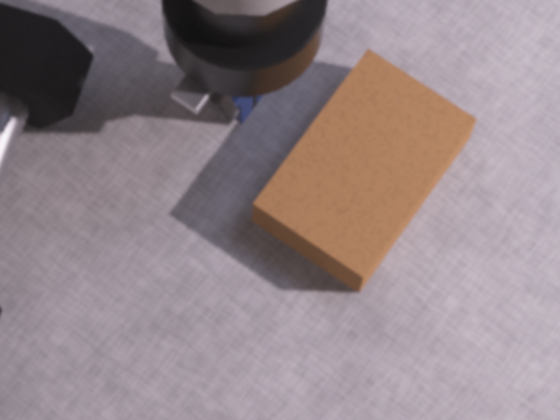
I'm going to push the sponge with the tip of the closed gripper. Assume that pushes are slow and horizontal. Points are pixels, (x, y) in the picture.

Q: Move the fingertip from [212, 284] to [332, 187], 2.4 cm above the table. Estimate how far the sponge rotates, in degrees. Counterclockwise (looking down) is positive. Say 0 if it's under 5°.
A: 0
